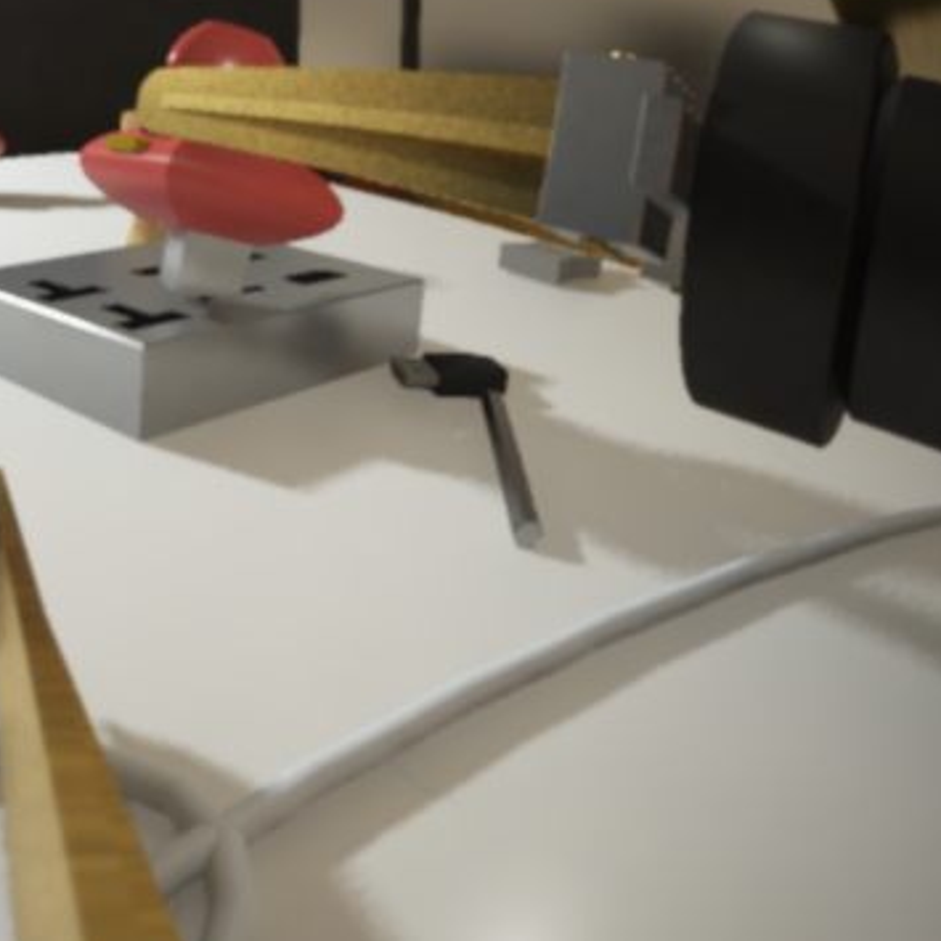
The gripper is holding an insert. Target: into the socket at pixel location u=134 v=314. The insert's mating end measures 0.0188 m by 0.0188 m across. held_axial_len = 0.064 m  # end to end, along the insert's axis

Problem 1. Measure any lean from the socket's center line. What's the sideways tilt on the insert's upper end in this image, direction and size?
Right, 11°
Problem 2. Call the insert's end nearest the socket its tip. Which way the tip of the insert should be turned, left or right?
It should be turned to the right.
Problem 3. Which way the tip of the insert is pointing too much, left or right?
It points too much to the left.
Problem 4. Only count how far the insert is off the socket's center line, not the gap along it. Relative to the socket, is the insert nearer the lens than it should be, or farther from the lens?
Farther
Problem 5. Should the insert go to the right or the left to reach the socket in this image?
The left
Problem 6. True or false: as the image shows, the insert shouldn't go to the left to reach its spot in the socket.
False
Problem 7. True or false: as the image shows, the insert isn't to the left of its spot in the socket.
True
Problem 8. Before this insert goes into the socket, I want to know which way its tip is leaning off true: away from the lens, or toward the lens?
Toward the lens
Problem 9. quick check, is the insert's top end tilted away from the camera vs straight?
yes
